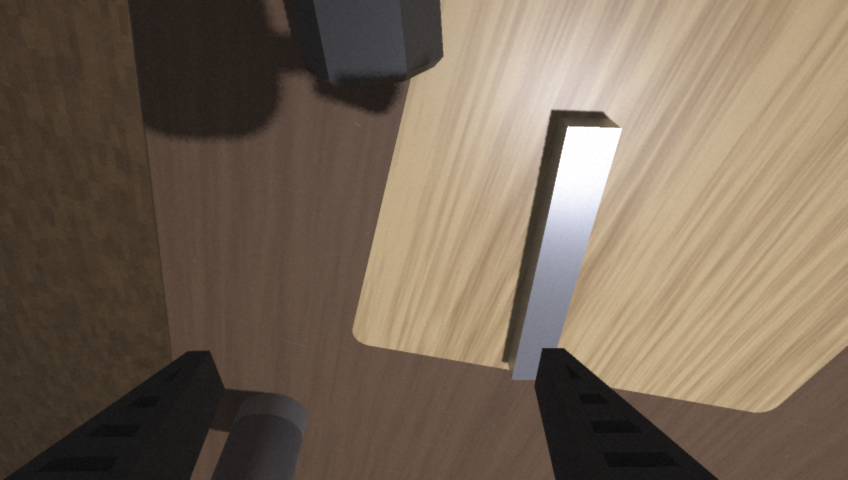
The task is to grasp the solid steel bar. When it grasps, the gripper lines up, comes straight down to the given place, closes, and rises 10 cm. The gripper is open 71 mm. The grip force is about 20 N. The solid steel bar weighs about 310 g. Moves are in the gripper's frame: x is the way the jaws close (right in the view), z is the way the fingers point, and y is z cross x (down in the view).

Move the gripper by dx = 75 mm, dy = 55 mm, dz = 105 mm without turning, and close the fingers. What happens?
It's held firmly, and lifts cleanly.
